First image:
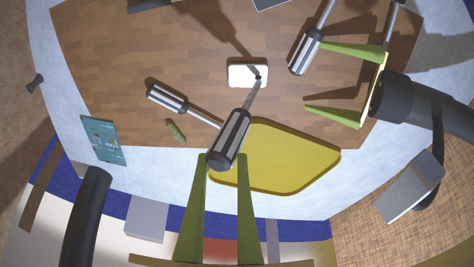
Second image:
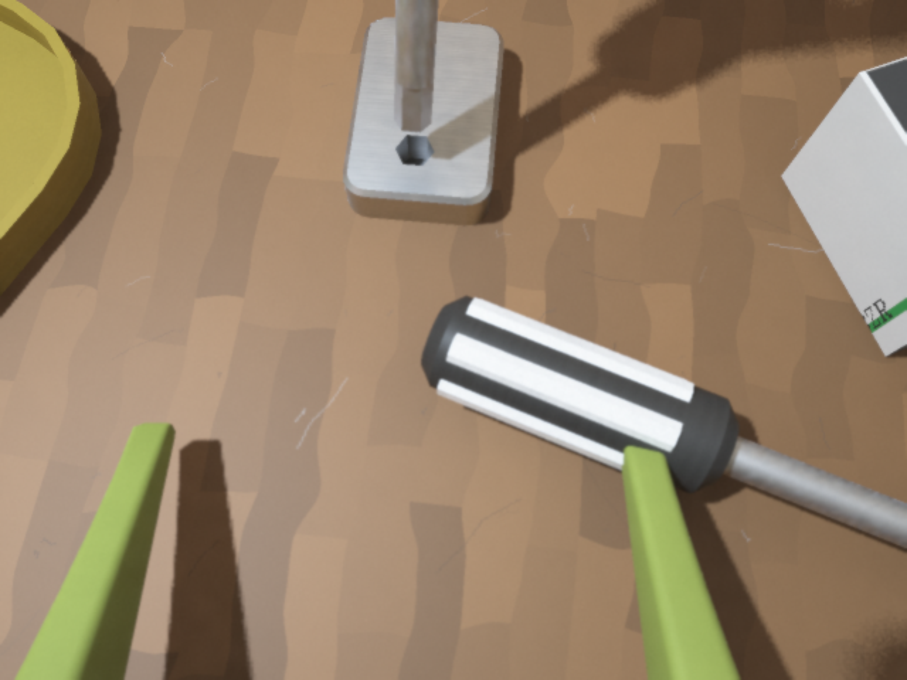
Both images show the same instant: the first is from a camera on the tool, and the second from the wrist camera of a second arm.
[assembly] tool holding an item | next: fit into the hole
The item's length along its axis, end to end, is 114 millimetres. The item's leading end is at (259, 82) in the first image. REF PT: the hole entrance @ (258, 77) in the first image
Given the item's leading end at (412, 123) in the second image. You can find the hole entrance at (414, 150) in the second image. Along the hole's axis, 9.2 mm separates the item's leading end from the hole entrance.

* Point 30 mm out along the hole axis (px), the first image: (260, 93)
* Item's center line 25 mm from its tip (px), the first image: (252, 94)
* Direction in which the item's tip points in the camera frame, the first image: [0.32, -0.66, 0.68]
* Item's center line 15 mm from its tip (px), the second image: (415, 52)
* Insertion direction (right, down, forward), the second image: [0.00, 0.32, 0.95]
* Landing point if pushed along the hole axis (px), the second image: (414, 150)
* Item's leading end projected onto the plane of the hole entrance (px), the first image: (258, 77)
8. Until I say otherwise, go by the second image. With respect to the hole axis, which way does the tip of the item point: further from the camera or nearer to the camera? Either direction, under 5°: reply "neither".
Nearer
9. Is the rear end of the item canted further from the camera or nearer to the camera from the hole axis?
Further
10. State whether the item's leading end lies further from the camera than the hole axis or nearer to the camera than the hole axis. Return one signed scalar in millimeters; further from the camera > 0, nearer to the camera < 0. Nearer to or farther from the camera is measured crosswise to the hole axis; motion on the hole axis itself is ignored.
0
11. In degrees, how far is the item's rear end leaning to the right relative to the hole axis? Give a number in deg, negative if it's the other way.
6
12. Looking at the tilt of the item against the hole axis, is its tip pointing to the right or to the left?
Left
